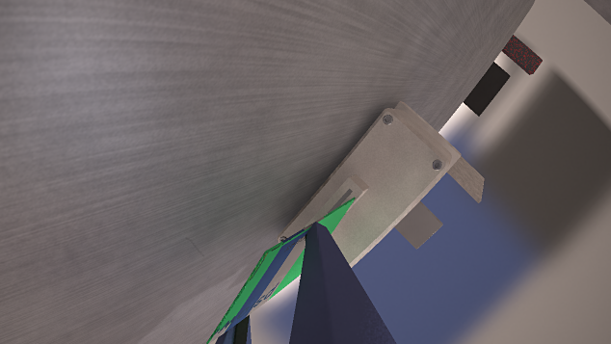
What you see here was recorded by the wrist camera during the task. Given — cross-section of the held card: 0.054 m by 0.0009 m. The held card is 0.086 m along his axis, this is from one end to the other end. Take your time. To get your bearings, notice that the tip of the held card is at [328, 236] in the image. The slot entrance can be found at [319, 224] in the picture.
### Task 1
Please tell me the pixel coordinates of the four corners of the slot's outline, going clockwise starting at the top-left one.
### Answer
[349, 188], [352, 191], [291, 256], [289, 253]

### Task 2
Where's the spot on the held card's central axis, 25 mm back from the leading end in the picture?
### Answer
[309, 251]

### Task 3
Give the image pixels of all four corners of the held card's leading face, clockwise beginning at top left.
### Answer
[352, 199], [354, 200], [306, 269], [305, 268]

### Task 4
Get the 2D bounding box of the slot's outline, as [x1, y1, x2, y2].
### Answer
[289, 188, 352, 256]

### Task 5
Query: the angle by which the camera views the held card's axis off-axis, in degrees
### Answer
28

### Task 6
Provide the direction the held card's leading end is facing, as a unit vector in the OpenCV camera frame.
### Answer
[0.53, -0.07, 0.85]

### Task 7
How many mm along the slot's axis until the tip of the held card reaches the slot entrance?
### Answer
2.0 mm

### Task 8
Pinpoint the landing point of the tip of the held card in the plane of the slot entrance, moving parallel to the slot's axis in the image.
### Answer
[330, 235]

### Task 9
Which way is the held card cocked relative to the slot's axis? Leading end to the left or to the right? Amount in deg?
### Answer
0°

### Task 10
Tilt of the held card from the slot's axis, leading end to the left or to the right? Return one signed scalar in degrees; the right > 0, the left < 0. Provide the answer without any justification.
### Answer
0

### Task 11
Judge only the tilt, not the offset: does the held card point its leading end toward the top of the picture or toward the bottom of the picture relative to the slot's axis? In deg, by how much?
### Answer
0°

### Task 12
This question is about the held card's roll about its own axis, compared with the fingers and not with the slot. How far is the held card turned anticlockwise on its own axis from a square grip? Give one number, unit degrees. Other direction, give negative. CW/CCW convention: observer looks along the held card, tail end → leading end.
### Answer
10

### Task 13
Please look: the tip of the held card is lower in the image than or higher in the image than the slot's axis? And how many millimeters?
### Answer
5.1 mm lower

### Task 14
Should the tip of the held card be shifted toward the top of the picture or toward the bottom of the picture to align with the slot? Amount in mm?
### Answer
5.1 mm up

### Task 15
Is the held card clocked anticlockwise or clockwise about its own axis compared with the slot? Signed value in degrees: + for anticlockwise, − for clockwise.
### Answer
9

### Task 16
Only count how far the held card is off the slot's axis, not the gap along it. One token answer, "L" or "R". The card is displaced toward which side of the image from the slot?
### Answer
R
